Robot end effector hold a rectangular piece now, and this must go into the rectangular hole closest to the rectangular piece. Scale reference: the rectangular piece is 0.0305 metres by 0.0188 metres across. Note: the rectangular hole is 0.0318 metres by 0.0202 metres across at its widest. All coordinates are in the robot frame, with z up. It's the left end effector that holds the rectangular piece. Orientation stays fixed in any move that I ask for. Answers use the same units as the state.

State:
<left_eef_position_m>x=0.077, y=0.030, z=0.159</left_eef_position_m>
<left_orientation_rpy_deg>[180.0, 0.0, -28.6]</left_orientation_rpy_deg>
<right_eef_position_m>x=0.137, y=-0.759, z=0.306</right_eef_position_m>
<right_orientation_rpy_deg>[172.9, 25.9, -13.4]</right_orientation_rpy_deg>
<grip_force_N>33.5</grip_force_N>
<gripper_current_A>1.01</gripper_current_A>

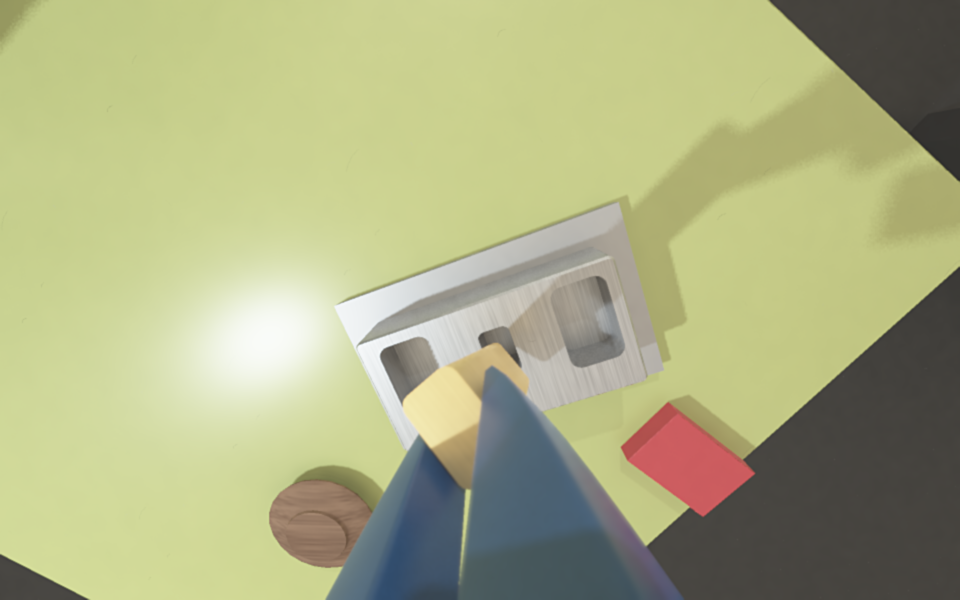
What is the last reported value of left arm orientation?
[180.0, 0.0, -28.6]
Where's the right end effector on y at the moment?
-0.759 m
